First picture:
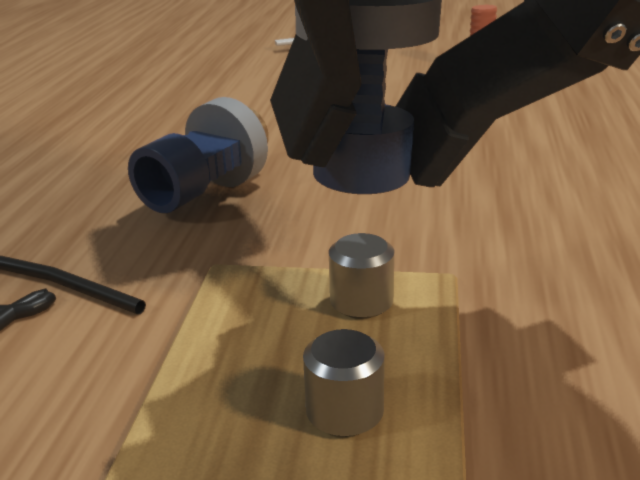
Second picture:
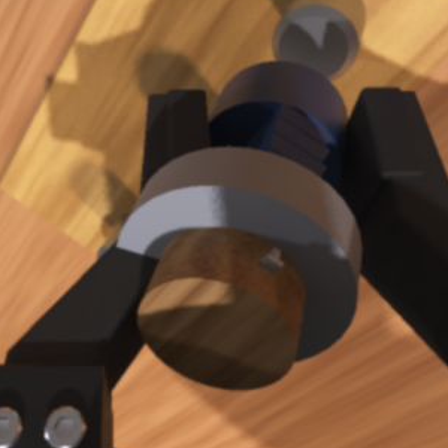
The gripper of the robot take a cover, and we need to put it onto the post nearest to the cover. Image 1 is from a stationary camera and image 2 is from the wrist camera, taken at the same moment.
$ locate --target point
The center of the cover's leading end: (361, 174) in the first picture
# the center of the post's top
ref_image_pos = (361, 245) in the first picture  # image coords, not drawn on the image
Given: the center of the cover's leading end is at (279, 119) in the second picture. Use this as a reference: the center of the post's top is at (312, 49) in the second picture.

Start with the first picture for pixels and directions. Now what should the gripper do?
Swing the cover's rear end 2.4° left, pivoting on its leading end. Move the cover 5.0 mm to the far side. Then push it straight on.
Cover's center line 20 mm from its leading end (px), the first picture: (364, 104)
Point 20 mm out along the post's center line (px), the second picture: (297, 89)
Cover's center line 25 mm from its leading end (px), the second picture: (258, 191)
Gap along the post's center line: 25.0 mm
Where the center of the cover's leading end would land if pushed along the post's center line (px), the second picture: (301, 66)
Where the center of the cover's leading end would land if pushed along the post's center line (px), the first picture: (361, 254)
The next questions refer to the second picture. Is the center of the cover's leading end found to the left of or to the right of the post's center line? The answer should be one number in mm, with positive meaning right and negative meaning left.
-1.0
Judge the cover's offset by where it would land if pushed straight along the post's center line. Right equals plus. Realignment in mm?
1.0 mm
